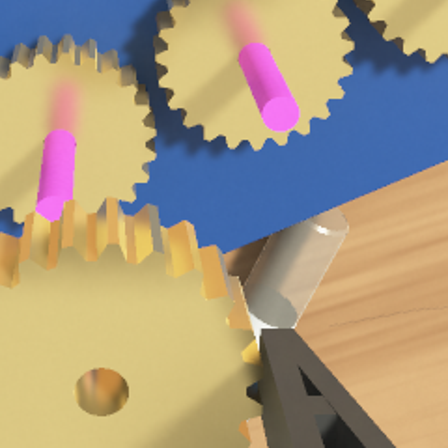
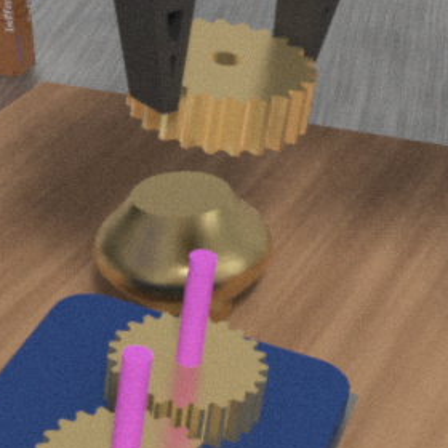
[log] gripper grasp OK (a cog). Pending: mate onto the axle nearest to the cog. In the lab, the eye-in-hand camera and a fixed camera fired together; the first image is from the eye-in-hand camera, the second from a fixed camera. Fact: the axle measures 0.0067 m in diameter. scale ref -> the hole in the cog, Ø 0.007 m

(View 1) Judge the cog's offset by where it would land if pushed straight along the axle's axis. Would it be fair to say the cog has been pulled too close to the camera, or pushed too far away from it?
pulled
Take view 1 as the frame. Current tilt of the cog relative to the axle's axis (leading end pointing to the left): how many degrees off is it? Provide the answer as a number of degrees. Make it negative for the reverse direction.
0
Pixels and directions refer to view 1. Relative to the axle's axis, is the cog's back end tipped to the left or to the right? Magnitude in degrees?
0 deg
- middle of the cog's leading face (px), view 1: (100, 334)
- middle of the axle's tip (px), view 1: (53, 212)
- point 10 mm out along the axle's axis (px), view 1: (51, 239)
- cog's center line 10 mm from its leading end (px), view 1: (101, 378)
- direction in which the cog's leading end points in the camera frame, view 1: [-0.01, -0.25, 0.97]
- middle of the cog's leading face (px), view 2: (217, 109)
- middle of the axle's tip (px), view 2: (203, 257)
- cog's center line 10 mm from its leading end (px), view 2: (223, 70)
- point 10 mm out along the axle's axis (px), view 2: (208, 222)
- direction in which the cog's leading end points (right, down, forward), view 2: [-0.15, 0.86, 0.50]
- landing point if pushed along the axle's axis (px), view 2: (193, 277)
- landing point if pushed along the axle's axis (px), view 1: (100, 188)
